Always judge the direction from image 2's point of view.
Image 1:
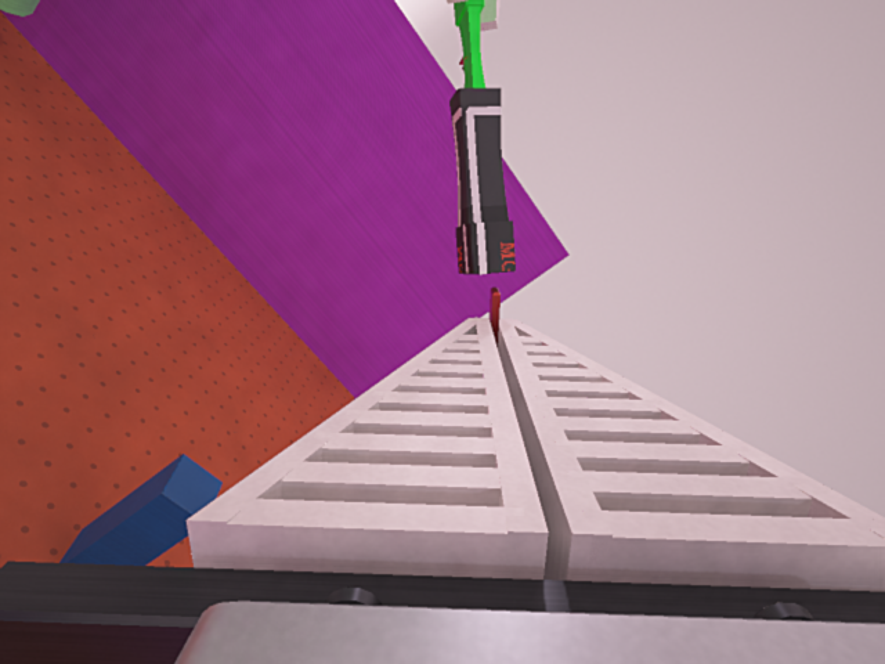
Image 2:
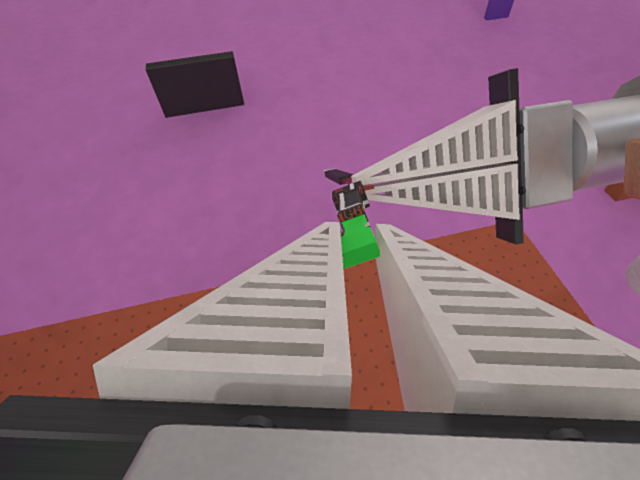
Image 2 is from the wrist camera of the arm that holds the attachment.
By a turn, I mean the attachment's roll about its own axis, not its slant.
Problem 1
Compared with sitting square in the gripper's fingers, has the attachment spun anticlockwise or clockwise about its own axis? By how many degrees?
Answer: 23° anticlockwise
